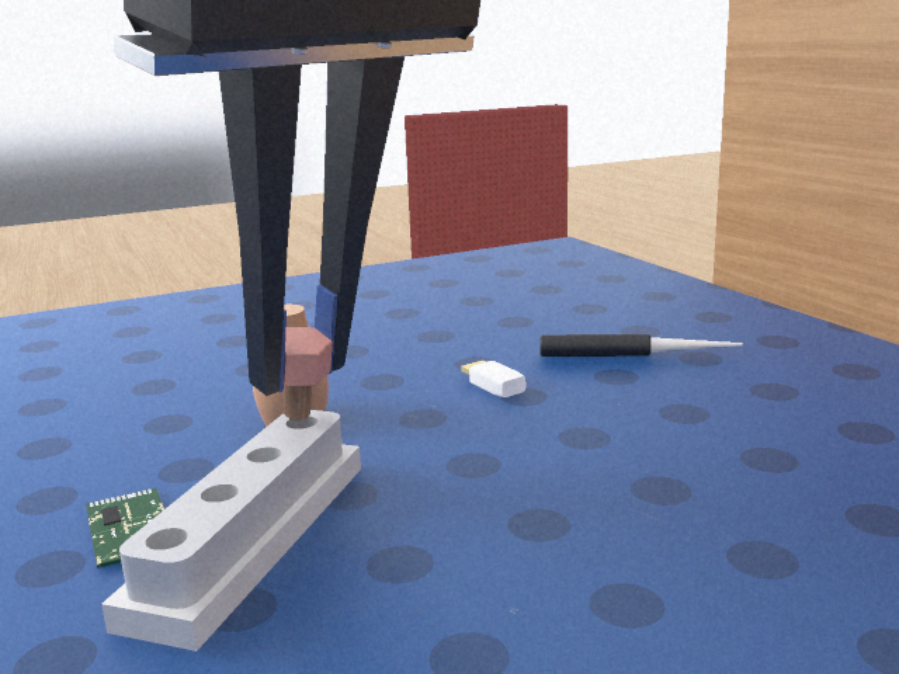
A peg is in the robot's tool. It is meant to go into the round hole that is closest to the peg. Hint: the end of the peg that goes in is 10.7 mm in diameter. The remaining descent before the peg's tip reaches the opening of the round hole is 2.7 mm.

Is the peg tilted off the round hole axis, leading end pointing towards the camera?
no
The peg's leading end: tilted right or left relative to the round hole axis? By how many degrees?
left, 7 deg
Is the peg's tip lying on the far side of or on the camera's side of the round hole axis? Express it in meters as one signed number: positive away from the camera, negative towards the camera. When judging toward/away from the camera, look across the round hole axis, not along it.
0.001
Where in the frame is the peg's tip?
[296, 415]
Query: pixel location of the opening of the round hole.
[301, 422]
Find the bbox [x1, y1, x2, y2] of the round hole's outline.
[285, 416, 317, 428]
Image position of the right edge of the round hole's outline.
[317, 420]
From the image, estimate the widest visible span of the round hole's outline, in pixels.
32 px
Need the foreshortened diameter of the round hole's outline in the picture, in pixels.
12 px
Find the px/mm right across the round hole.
2.5
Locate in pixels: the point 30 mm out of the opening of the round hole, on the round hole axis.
[294, 351]
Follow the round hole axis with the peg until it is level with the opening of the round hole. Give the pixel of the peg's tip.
[297, 421]
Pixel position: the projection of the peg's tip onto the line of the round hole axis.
[301, 416]
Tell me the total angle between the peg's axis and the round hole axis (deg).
14 deg
